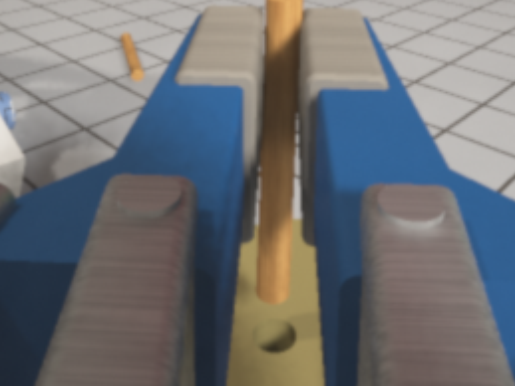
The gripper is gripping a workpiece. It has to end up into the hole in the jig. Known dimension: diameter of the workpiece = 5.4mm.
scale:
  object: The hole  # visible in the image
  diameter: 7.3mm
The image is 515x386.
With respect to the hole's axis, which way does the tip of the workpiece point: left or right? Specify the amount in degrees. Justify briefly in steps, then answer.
Tip at (272, 291)
30 mm back along its center line: (279, 123)
If it were straight, that would be at (275, 119)
The difference has a component of 4.0 px right
At about 6.52 px/mm, that's 4.0 / 6.52 = 0.6 mm
Its top leans asin(0.6 / 30) = 1° that way, so its tip points left
Answer: 1 degree left
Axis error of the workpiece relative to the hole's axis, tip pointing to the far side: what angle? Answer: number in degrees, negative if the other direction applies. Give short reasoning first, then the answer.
Tip at (272, 291)
30 mm back along its center line: (279, 123)
If it were straight, that would be at (275, 119)
The difference has a component of 3.7 px to the near side
At about 3.02 px/mm, that's 3.7 / 3.02 = 1.2 mm
Its top leans asin(1.2 / 30) = 2° that way, so its tip points to the far side
Answer: 2
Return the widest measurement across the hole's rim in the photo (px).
44
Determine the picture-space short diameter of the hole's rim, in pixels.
35
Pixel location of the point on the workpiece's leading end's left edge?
(255, 290)
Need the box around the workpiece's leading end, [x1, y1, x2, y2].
[255, 278, 289, 304]
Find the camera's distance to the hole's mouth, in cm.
12.5 cm
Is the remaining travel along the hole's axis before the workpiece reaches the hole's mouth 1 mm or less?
no
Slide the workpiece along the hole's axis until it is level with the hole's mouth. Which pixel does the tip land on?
(271, 333)
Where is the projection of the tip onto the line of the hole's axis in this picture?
(275, 293)
